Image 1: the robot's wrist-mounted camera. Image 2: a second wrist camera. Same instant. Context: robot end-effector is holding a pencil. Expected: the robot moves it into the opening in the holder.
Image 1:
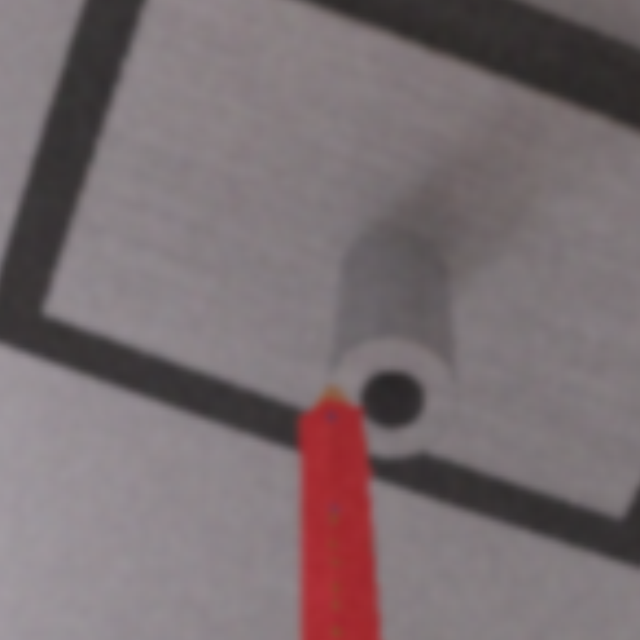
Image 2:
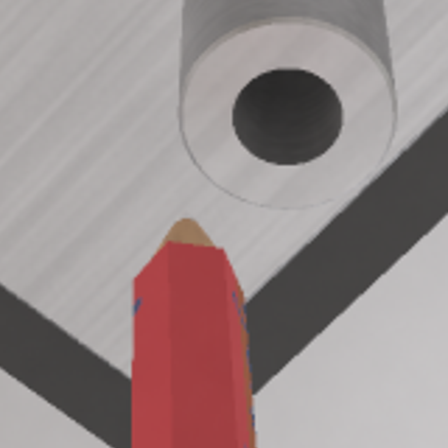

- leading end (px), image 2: (185, 215)
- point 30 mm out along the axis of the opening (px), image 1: (391, 522)
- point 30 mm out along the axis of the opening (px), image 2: (296, 324)
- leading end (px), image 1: (332, 382)
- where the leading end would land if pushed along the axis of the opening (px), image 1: (334, 359)
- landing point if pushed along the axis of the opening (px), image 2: (187, 173)
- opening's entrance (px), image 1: (392, 400)
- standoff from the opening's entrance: 6.8 mm
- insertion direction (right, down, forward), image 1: [0.07, -0.36, 0.93]

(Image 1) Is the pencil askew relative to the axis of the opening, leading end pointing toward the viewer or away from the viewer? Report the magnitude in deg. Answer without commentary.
1° toward

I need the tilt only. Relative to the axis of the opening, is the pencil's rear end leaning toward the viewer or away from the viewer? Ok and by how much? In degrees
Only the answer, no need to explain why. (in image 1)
1° away
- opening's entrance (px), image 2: (287, 117)

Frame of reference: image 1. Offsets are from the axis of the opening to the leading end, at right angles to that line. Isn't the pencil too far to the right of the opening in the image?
No

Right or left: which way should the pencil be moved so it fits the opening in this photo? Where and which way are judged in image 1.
right

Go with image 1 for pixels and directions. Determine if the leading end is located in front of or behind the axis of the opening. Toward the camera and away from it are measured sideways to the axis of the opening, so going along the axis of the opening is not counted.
in front
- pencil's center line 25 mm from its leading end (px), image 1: (336, 488)
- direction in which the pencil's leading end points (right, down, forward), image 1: [0.01, -0.38, 0.93]

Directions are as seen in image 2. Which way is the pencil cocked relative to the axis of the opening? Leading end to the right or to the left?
left
